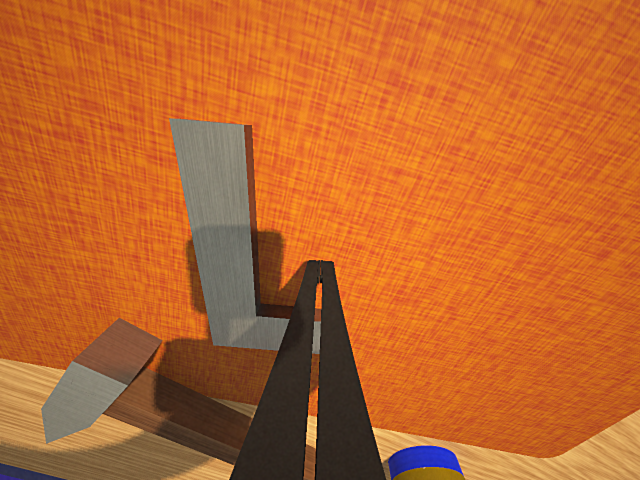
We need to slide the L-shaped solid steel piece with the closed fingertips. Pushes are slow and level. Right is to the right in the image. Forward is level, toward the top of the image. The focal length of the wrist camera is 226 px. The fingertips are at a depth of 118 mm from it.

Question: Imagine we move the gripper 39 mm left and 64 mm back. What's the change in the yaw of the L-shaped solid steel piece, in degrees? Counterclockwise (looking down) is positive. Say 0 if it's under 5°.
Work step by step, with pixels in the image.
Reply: The push goes from (320, 263) to (261, 344).
In the image, it goes mostly down.
The center of mass is at (247, 278).
The push's line passes right of the center of mass.
Pushing down, right of the center of mass, turns it clockwise.
Answer: -20

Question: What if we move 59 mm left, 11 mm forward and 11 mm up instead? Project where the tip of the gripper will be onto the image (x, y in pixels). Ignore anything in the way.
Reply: (192, 254)

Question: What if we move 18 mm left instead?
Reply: (286, 262)
